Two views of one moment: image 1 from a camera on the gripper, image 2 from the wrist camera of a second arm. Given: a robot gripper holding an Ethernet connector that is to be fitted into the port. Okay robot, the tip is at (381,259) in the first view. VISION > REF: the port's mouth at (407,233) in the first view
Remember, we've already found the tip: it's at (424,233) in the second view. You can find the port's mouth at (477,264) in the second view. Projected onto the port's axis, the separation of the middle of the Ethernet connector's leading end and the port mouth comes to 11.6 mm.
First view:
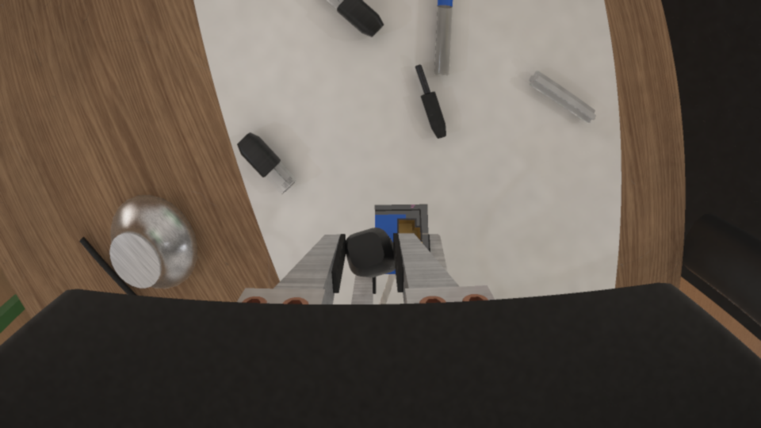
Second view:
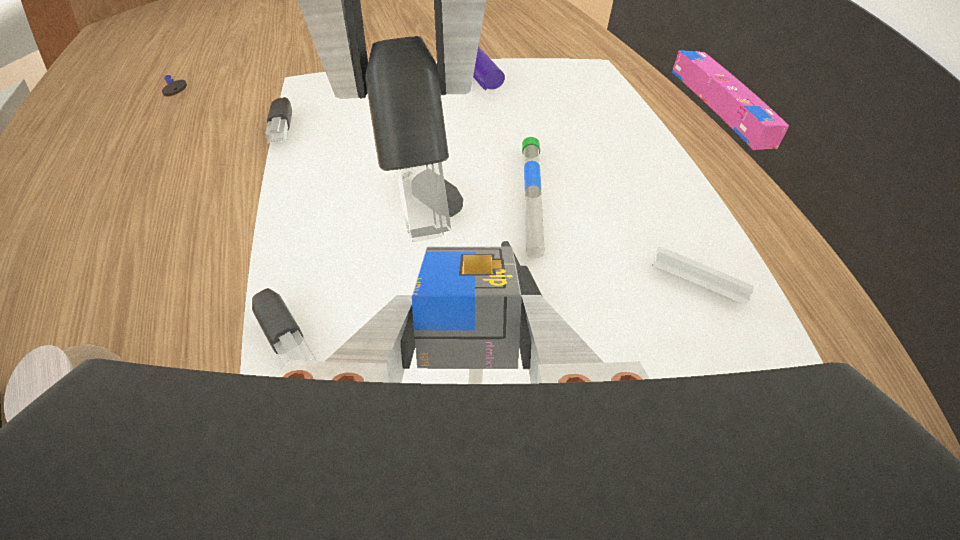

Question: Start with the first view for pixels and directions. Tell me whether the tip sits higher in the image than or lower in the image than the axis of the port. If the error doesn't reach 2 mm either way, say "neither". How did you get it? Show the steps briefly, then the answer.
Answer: Tip at (381,259), port at (407,233)
Gap along the axis ≈ 11.6 mm
Pushed straight in, it lands at (381,259)
Its miss has a component of 25.6 px toward the bottom of the picture
Scale that way ≈ 2.32 px/mm
Offset = 25.6 / 2.32 = 11.0 mm
So: Lower
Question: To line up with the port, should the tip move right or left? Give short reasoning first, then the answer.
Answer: Tip at (381,259), port at (407,233)
Gap along the axis ≈ 11.6 mm
Pushed straight in, it lands at (381,259)
Its miss has a component of 25.8 px left
Scale that way ≈ 2.32 px/mm
Offset = 25.8 / 2.32 = 11.1 mm
So: Right
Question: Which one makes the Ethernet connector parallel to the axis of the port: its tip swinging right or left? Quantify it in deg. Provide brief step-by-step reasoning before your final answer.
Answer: Tip at (381,259)
30 mm back along its center line: (370,253)
If it were straight, that would be at (382,258)
The difference has a component of 11.6 px left
At about 3.14 px/mm, that's 11.6 / 3.14 = 3.7 mm
Its tail end leans asin(3.7 / 30) = 7° that way, so its tip points right
So: Left, 7 deg
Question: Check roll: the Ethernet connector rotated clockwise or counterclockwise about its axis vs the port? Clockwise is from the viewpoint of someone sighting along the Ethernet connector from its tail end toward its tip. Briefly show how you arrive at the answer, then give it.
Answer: Across its tip, its midline runs from (371,262) to (392,256)
Matched to the port, that would run from (370,259) to (392,259)
So it's rolled about 15° counterclockwise
So: Counterclockwise
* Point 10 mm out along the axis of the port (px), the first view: (409,231)
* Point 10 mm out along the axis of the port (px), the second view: (477,224)
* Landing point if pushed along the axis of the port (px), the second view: (426,282)
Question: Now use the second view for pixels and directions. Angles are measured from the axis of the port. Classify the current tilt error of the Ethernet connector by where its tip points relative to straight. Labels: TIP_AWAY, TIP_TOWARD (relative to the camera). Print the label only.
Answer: TIP_TOWARD
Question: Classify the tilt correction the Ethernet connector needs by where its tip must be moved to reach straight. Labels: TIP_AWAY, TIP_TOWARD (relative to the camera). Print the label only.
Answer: TIP_AWAY
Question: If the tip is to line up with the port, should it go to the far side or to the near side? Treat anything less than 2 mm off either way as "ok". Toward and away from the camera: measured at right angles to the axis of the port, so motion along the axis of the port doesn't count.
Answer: Far side
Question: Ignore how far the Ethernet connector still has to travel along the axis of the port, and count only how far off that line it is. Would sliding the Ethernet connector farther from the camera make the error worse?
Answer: No
